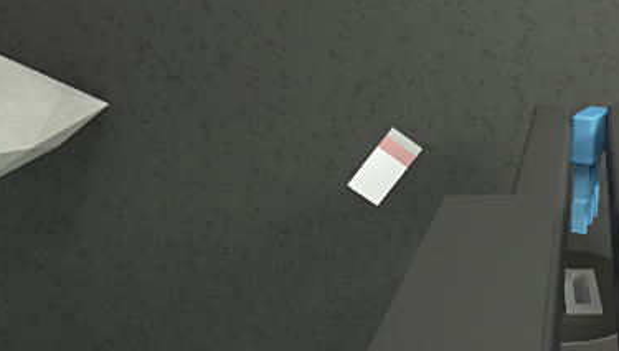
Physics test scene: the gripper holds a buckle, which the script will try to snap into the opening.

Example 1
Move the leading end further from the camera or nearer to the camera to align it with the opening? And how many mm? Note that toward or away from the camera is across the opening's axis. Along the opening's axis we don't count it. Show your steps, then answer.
Leading end at (584, 222), opening at (580, 287)
Gap along the axis ≈ 23.2 mm
Pushed straight in, it lands at (580, 287)
Its miss has a component of 0.0 px further from the camera
Scale that way ≈ 1.48 px/mm
Offset = 0.0 / 1.48 = 0.0 mm
Final answer: 0.0 mm
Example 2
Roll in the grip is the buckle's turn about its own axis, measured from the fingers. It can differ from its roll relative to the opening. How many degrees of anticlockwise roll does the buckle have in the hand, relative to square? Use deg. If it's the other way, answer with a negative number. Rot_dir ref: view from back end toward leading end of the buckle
-13
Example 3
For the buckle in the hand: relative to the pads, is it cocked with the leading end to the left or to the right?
left
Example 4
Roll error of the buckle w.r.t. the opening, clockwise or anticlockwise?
clockwise
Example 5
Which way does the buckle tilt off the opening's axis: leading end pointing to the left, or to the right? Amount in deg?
0°
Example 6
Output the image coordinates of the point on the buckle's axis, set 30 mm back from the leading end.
(590, 134)
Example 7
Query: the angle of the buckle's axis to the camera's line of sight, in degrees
69°
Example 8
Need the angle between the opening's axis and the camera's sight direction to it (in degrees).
61°
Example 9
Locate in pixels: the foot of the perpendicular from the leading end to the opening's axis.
(584, 222)
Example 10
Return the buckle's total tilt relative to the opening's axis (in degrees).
0°
